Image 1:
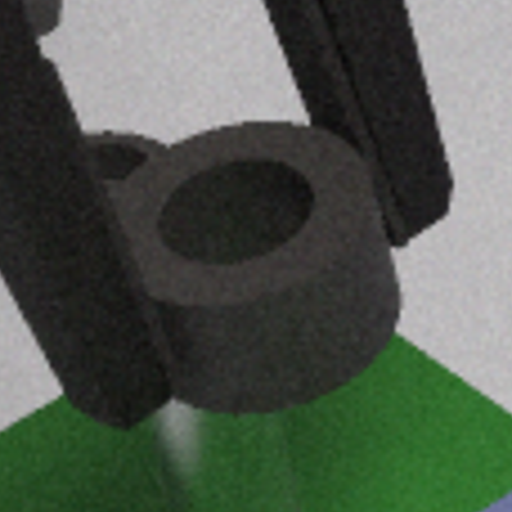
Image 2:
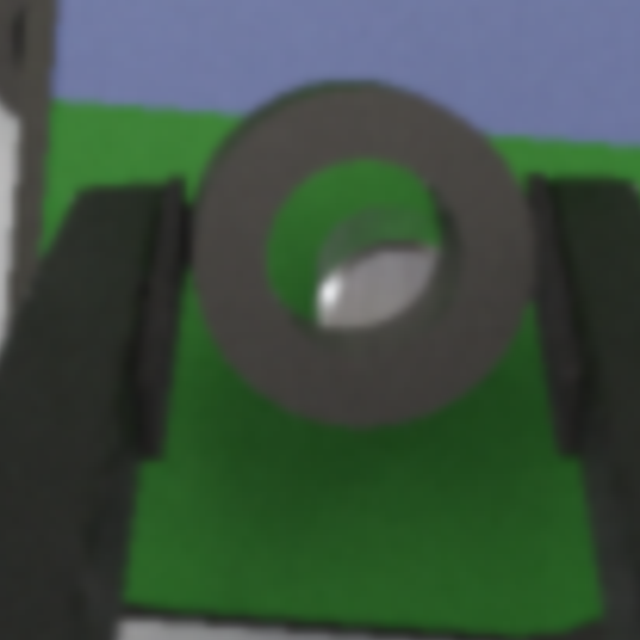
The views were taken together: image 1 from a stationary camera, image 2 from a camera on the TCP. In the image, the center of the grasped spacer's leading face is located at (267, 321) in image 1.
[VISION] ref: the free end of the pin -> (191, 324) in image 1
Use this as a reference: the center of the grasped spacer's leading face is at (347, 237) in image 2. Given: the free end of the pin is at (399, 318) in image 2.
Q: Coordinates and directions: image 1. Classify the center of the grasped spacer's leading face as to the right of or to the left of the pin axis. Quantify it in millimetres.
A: 4.6 mm right

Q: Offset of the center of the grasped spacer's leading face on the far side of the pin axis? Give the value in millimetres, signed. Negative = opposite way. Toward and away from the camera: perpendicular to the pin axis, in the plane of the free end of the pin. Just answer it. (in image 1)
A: -2.2

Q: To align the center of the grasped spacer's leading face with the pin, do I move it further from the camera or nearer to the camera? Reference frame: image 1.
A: Further

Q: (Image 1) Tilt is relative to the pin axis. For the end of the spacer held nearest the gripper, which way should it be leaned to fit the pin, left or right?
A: right
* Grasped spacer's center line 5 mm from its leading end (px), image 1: (249, 260)
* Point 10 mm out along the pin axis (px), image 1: (161, 195)
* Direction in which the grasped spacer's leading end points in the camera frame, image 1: [0.28, 0.80, 0.54]
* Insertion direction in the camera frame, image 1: [0.22, 0.83, 0.51]
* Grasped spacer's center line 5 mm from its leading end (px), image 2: (357, 248)
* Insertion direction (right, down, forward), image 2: [-0.02, -0.09, 1.00]
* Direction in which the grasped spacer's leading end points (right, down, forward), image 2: [-0.09, -0.08, 0.99]
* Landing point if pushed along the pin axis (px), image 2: (347, 235)
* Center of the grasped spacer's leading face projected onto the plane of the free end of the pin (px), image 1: (269, 330)
